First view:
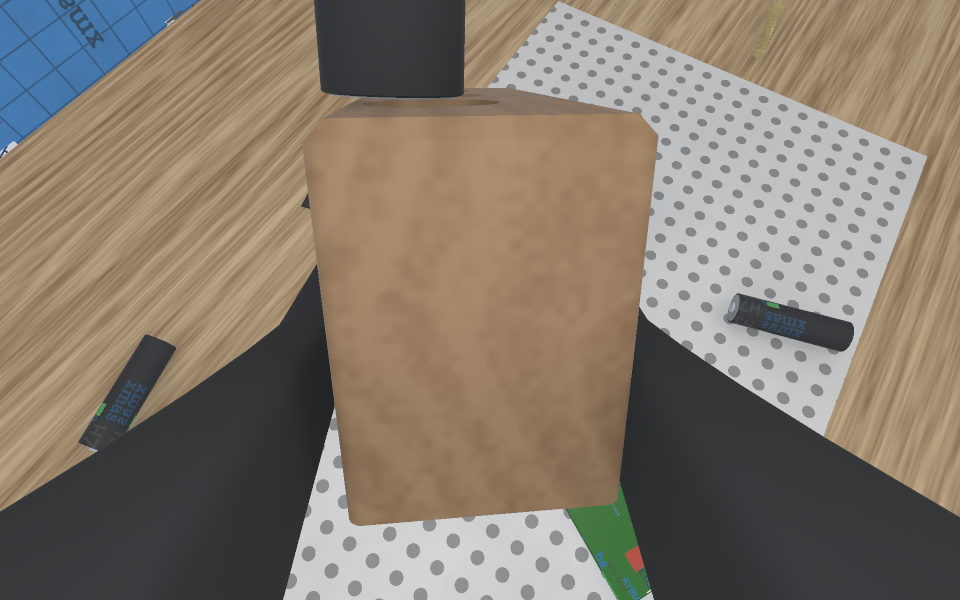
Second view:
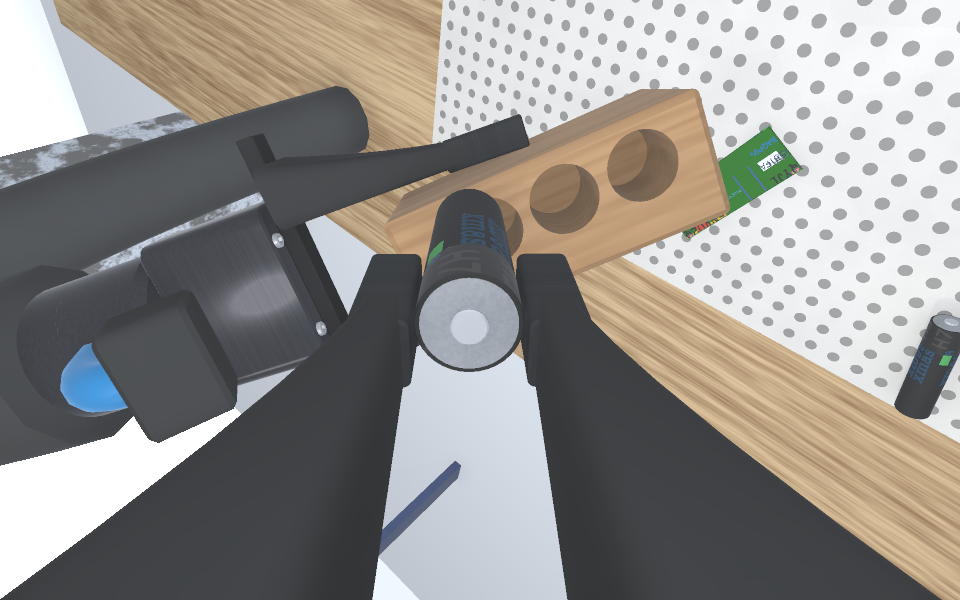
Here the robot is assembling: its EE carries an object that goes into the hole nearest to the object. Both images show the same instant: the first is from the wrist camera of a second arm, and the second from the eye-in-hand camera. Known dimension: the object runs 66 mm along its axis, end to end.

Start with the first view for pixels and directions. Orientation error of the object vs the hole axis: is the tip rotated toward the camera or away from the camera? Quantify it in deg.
Away, 1°

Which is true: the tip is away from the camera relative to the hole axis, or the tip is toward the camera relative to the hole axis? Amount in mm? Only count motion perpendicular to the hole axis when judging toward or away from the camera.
Toward, 3.7 mm

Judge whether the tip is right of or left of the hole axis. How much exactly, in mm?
Left, 5.0 mm

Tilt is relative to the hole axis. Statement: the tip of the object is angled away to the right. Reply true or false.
false

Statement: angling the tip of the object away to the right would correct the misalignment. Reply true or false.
true
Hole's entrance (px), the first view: (431, 102)
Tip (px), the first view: (393, 94)
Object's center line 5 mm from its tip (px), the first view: (392, 52)
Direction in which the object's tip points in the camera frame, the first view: [-0.03, 0.92, 0.40]
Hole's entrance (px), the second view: (488, 231)
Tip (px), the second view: (469, 221)
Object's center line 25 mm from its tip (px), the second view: (469, 250)
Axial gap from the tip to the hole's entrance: 1.2 mm
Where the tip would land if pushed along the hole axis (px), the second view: (469, 221)
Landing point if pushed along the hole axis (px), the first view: (394, 104)

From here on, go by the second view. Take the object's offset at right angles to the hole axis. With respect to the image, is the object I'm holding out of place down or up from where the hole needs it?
up

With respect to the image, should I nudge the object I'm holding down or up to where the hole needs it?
down
